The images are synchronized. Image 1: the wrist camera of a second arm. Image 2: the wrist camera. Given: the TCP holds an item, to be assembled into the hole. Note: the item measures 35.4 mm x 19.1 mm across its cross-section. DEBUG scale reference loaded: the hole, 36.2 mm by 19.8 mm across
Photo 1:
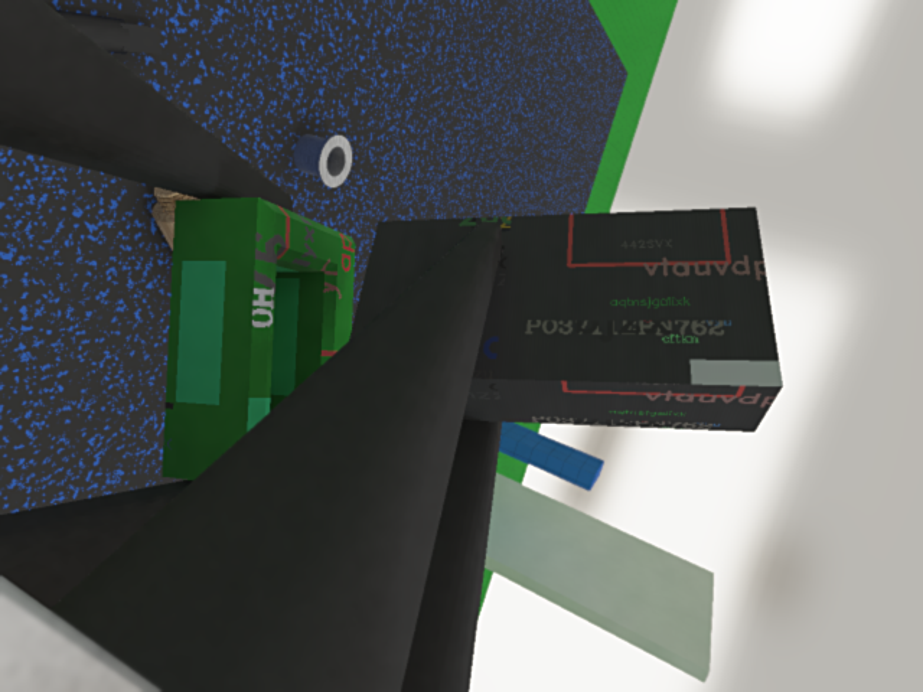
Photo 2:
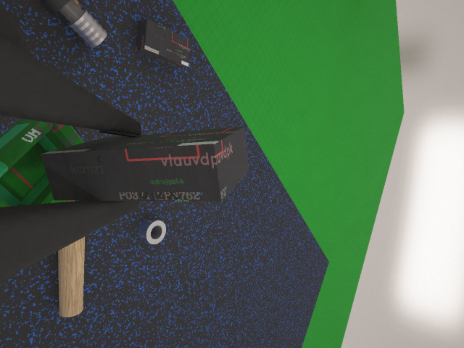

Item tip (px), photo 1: (376, 318)
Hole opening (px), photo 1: (305, 352)
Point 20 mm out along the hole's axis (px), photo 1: (396, 357)
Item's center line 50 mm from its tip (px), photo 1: (628, 319)
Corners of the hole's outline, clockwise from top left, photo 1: (282, 257), (333, 271), (325, 435), (274, 448)
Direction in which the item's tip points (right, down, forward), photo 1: [-0.97, -0.01, 0.23]
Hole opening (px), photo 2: (42, 172)
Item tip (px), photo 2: (81, 165)
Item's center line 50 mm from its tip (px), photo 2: (181, 161)
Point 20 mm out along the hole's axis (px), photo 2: (76, 170)
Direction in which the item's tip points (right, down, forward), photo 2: [-0.95, 0.03, 0.32]
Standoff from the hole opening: 0.0135 m
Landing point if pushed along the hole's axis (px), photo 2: (59, 166)
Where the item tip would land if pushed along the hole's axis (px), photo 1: (317, 317)

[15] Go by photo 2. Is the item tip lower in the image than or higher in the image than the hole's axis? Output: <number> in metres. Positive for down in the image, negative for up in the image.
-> -0.0020

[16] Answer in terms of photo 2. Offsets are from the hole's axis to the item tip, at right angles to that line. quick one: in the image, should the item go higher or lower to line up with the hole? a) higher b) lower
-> b

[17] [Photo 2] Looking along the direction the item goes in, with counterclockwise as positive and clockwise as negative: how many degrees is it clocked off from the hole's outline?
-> -28.2°

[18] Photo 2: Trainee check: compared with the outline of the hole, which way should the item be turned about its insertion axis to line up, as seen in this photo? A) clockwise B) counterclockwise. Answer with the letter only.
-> B

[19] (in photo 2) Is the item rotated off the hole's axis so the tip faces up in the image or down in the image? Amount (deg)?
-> Up, 0.9°

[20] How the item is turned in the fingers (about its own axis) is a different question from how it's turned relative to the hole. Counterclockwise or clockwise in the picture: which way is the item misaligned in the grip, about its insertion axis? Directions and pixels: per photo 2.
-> counterclockwise

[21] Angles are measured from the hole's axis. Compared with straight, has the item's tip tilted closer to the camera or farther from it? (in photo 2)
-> Closer to the camera.

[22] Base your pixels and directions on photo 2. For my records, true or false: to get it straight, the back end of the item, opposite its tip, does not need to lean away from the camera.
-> True

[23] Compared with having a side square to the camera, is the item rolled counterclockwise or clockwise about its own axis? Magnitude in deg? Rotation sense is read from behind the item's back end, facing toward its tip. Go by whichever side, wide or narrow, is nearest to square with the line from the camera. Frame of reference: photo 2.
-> Counterclockwise, 13.7°

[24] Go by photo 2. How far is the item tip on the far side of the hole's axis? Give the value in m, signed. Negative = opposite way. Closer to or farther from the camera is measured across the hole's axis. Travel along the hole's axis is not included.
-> 0.0084

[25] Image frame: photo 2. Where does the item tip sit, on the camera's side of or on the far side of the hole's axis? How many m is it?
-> Far side, 0.0084 m
